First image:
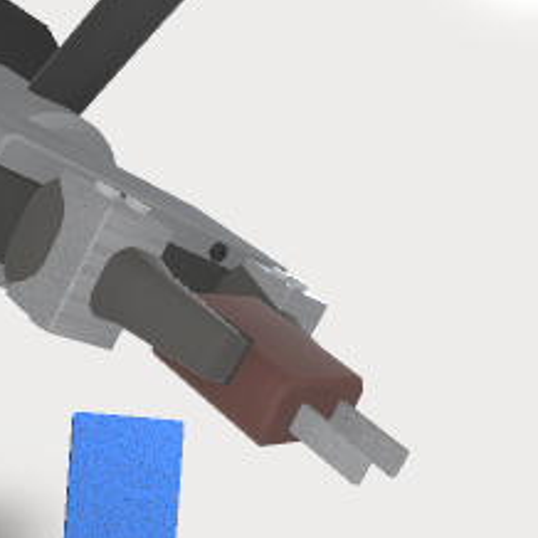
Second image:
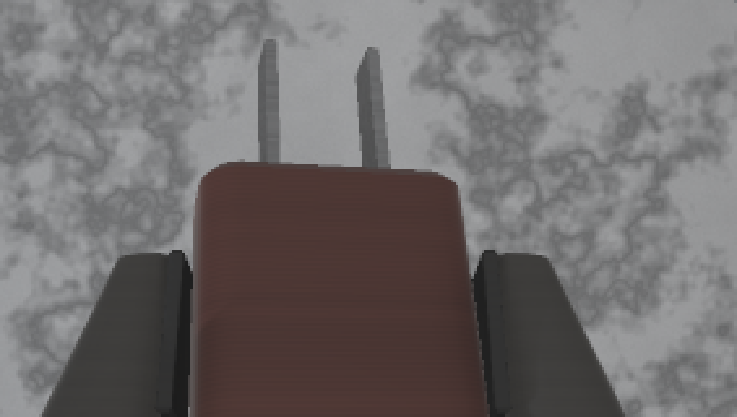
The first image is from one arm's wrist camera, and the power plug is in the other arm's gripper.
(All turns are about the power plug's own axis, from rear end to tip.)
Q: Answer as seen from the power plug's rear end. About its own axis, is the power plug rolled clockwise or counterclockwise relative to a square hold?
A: Clockwise
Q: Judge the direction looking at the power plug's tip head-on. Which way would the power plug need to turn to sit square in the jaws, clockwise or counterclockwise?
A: Clockwise
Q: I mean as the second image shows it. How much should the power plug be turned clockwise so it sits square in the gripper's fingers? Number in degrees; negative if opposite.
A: -12
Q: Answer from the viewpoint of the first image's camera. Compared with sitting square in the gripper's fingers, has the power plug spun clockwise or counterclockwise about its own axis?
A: Counterclockwise
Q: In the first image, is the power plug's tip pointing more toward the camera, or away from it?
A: Toward
